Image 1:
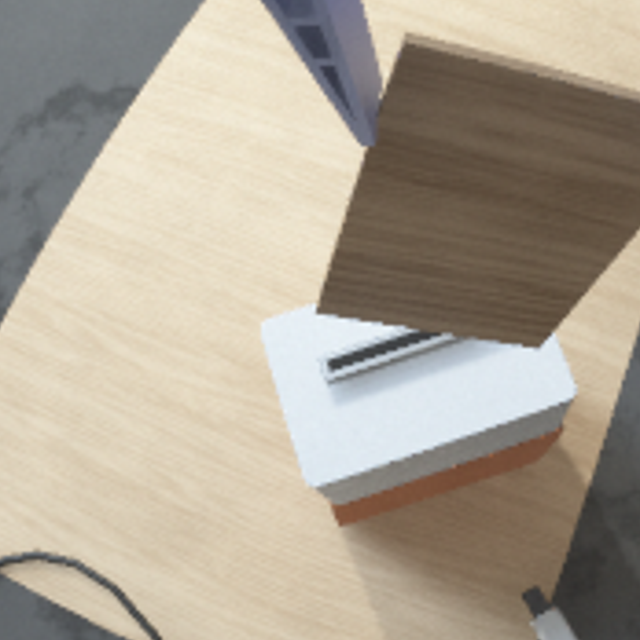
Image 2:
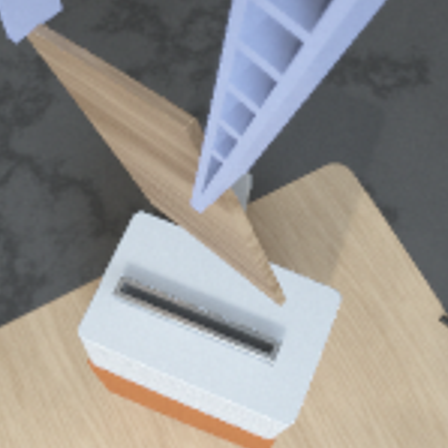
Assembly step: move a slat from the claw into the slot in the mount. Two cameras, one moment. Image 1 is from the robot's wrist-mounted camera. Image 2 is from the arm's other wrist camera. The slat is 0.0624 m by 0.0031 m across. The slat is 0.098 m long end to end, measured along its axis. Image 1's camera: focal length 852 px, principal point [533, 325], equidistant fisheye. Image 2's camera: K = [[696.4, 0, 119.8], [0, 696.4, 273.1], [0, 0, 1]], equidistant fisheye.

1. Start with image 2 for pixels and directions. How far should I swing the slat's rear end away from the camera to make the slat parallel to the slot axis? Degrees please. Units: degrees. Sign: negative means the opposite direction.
-1
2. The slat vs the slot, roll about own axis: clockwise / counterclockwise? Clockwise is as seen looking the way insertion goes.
Clockwise
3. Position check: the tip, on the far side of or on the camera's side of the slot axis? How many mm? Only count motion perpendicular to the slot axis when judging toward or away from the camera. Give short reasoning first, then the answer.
Image 2: tip at [215, 248], slot at [196, 318]
Image 1: tip at [430, 327], slot at [422, 335]
Let g be the gap along the axis, d the offset away from image 2's camera, and s the offset to the right in image 2
s ≈ 2.8 mm
In image 2 it looks 23.7 mm out along the axis: 0.28 g + 0.96 d - 0.02 s = 23.7
In image 1 it looks 1.8 mm out along the axis: 0.31 g - 0.87 d - 0.39 s = 1.8
Solving: g = 43.3 mm, d = 12.1 mm
Answer: 12.1 mm to the far side
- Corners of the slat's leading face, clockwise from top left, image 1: [316, 304], [538, 339], [539, 349], [314, 314]
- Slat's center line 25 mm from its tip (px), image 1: [456, 281]
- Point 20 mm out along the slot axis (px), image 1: [418, 314]
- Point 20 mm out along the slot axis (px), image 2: [199, 302]
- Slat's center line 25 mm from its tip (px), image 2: [193, 213]
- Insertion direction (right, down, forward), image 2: [0.07, 0.33, 0.94]
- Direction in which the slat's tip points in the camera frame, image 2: [0.38, 0.39, 0.84]
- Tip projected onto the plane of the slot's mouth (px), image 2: [208, 289]
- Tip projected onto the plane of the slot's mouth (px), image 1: [435, 370]
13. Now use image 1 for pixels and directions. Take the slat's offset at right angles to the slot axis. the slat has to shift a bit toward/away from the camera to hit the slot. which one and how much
away, 12.3 mm
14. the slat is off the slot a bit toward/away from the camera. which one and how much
toward, 12.3 mm
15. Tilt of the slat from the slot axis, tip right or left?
Left
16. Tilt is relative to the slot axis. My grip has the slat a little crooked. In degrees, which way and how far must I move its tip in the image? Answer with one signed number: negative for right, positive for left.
-18°
